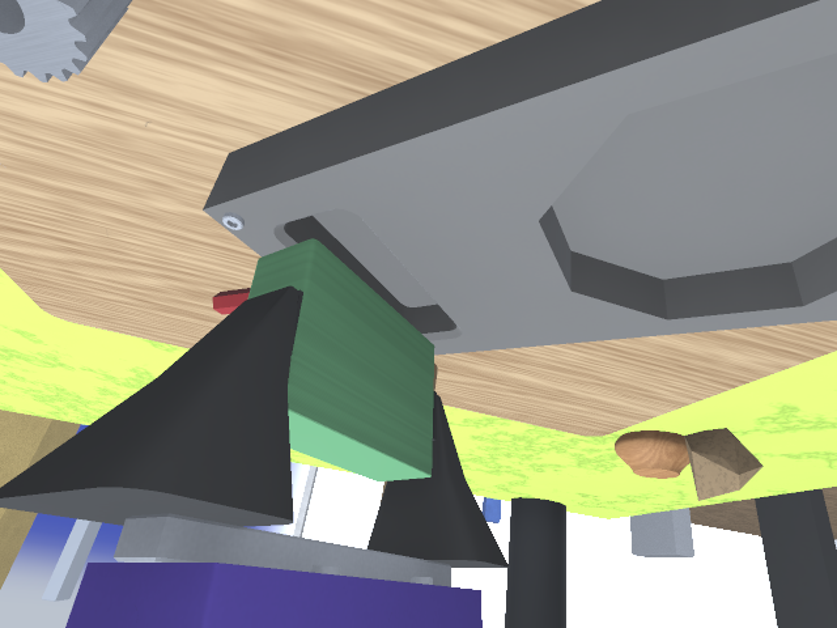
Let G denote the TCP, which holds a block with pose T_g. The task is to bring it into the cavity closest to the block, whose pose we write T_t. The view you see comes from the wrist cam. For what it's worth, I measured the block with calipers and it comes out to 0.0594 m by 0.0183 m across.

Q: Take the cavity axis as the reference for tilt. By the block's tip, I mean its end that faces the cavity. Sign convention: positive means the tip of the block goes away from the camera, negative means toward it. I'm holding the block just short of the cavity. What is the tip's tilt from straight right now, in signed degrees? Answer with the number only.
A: 4
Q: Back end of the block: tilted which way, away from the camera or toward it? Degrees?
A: Toward the camera, 4°
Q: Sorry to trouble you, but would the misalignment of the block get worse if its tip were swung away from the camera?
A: Yes
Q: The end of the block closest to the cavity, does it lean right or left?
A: It leans left.
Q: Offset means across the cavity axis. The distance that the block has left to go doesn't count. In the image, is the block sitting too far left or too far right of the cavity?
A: Left
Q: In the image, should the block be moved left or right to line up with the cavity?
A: Right
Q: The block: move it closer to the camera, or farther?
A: Farther
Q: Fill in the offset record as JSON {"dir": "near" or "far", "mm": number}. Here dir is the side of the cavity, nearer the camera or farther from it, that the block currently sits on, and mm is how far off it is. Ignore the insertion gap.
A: {"dir": "near", "mm": 3.2}
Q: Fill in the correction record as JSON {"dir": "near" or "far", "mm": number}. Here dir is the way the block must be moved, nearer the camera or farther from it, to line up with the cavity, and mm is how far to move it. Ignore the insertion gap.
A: {"dir": "far", "mm": 3.2}
